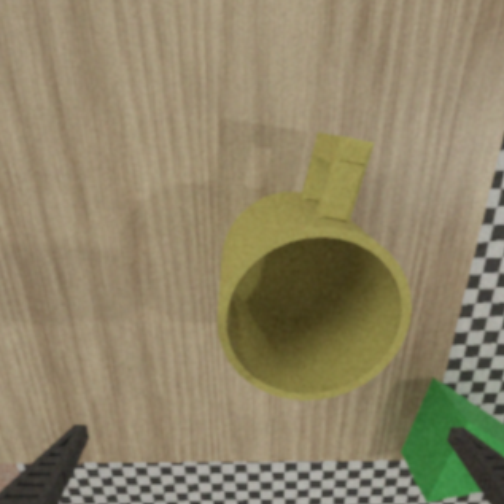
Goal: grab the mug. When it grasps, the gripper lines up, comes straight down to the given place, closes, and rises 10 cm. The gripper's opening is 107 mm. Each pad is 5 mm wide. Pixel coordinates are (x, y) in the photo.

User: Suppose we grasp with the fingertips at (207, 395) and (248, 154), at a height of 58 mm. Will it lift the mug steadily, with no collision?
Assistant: No
